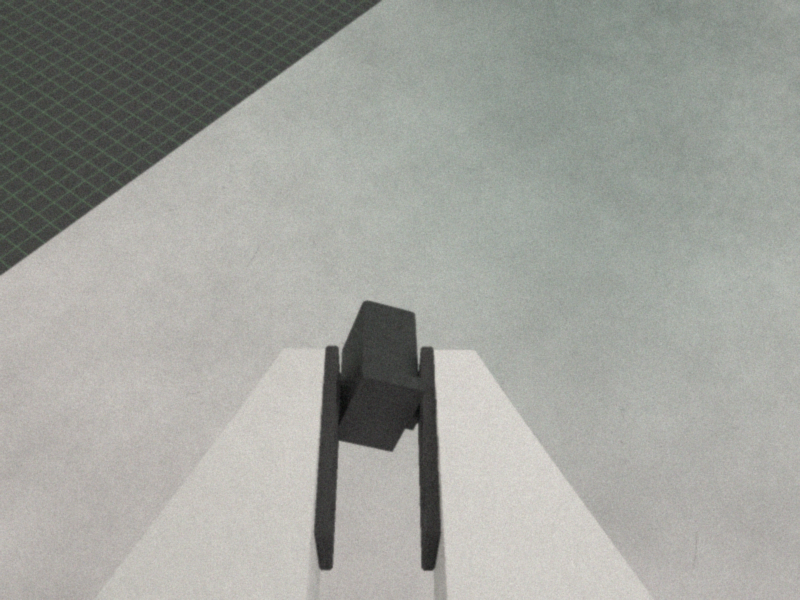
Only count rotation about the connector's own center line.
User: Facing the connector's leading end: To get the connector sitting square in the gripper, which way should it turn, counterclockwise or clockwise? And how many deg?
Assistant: clockwise, 18°
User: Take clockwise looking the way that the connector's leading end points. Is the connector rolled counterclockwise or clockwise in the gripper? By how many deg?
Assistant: clockwise, 18°
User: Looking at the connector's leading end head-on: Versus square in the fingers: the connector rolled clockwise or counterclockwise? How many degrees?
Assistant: counterclockwise, 18°
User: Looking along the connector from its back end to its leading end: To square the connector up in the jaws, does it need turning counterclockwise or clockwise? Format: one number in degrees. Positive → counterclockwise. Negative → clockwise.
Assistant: +18
